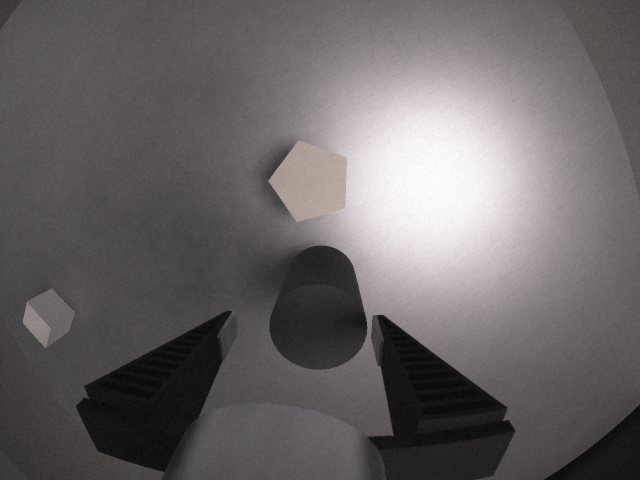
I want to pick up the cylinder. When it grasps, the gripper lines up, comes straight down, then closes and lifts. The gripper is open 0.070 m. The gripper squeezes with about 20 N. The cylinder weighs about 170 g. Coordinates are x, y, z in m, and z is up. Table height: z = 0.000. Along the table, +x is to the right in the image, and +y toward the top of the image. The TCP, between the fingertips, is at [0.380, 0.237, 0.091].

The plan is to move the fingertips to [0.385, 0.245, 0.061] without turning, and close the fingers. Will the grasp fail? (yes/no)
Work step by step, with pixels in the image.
Open fingertips: [257, 288] and [374, 290]
Their height above the table: 0.061 m
Way in: clear.
The fingers overlap it by 0.023 m from their tips.
Width at the pads: 0.050 m
Once gripped, the pads press on it about 20° from head-on.
Weight: about 170 g
Center of mass: [320, 299], 0.014 m horizontally from the middle of where it's gripped
The pads can hold that.
Answer: no

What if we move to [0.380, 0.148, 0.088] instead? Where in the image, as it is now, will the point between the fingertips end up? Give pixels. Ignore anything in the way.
[307, 439]

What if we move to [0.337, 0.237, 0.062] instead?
[237, 300]

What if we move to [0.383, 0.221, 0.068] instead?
[311, 331]

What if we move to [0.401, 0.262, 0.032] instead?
[340, 249]

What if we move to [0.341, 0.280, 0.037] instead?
[248, 223]

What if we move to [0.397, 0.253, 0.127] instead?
[338, 333]

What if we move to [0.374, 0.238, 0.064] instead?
[296, 303]

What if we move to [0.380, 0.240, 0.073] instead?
[305, 305]
